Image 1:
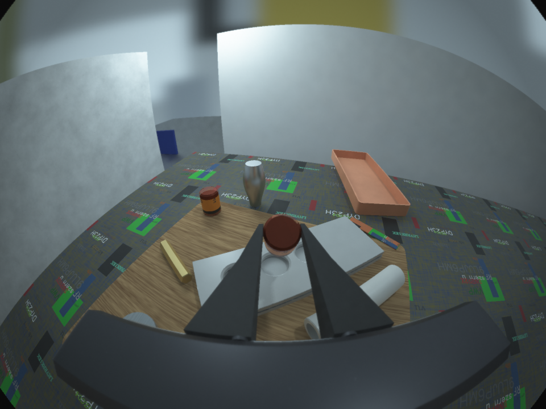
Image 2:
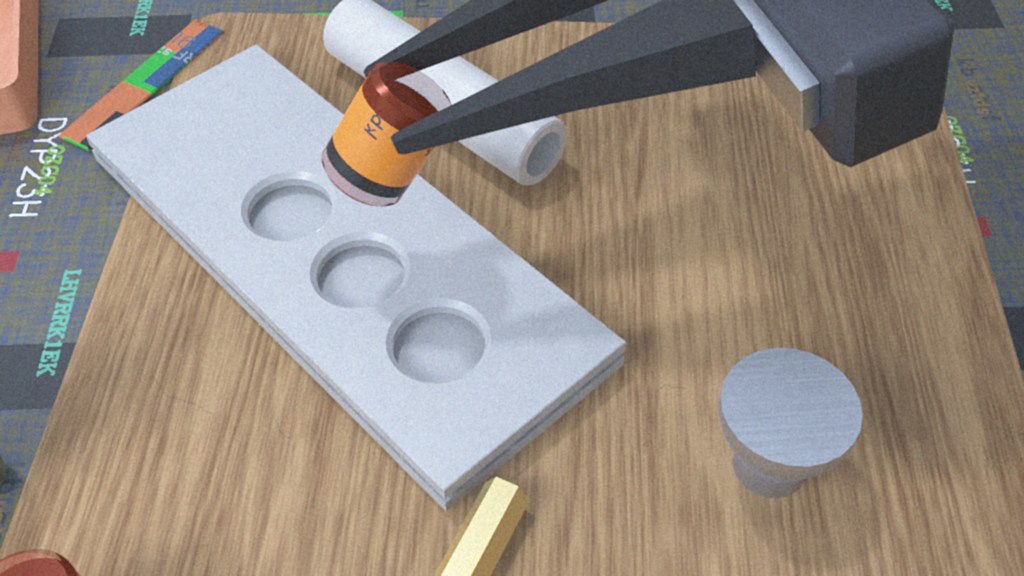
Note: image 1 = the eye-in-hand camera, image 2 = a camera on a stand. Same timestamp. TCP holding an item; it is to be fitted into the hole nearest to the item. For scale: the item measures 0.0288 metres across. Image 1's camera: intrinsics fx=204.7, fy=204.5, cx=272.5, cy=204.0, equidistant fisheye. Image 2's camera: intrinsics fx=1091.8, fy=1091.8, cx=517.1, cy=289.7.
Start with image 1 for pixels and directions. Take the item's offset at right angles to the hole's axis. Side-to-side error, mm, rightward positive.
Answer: 4.9 mm

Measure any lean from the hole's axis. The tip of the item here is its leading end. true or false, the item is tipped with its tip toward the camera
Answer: false

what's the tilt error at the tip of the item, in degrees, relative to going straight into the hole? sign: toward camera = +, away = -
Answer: -34°

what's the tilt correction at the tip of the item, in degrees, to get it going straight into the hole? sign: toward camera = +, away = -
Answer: +34°

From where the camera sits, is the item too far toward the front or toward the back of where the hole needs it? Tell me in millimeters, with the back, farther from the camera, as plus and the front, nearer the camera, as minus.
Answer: -5.4 mm

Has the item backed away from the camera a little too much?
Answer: No
